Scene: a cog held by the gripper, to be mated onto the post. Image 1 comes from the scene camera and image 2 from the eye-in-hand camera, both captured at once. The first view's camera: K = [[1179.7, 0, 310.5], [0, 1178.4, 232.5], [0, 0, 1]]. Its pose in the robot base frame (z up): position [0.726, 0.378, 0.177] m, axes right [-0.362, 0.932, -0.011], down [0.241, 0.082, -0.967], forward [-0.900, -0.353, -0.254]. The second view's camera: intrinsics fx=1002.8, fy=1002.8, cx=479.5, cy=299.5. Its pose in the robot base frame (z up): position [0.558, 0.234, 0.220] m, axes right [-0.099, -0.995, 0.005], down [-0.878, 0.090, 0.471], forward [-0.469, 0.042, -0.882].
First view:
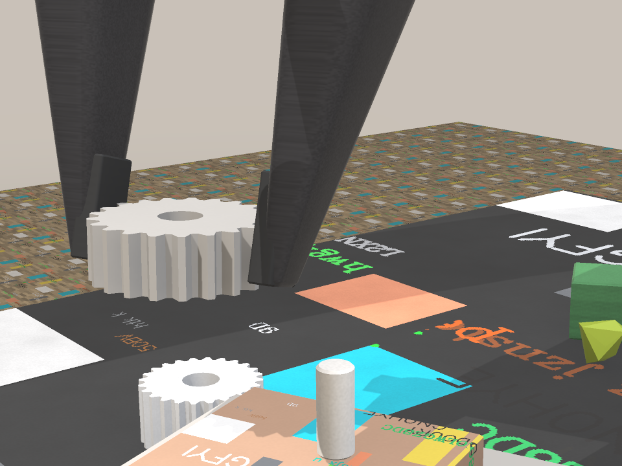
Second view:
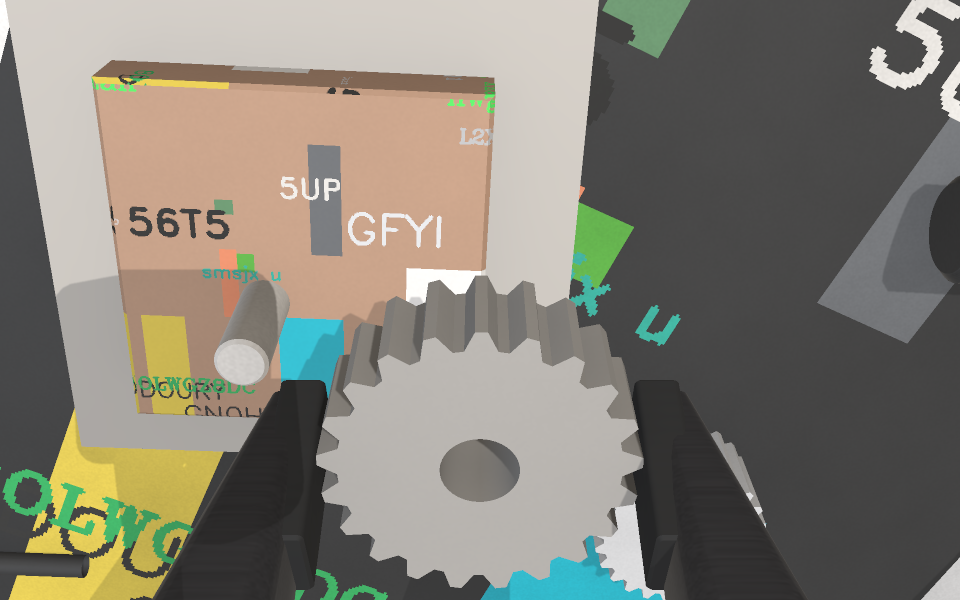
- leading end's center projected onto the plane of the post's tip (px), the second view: (479,345)
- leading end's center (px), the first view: (181,275)
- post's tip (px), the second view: (240,364)
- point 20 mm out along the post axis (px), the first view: (334,287)
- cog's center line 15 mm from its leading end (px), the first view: (180,218)
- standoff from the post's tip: 18.7 mm
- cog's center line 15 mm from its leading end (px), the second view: (479,468)

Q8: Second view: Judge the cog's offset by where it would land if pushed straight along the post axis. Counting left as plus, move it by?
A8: 39.7 mm

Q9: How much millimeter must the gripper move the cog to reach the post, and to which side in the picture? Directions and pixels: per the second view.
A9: 39.7 mm to the left
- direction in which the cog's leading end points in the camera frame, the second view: [0.00, -0.50, 0.87]
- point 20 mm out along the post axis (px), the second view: (214,431)
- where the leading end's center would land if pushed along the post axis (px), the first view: (184,344)
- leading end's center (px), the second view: (479,406)
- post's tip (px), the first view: (335,364)
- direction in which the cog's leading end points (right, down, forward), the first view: [-0.01, 0.97, 0.23]

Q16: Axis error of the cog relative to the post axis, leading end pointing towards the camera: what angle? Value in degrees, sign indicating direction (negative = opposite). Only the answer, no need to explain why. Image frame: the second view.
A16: 2.0

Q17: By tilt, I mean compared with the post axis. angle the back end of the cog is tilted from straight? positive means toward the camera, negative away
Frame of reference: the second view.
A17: -2.0°

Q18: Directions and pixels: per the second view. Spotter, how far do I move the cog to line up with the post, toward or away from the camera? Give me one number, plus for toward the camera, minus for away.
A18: -12.8 mm

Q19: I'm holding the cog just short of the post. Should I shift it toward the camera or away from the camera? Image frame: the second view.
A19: I should shift it away from the camera.

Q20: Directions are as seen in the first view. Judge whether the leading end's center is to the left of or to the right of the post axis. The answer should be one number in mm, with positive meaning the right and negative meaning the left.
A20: -37.9

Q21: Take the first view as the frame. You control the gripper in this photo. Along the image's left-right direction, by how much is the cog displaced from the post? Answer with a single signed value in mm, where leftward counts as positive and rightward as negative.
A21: +37.9 mm

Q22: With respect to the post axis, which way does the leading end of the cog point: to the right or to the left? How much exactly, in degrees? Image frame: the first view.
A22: left, 1.2°

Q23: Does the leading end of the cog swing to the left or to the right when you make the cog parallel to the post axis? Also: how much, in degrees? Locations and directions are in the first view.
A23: right, 1.2°
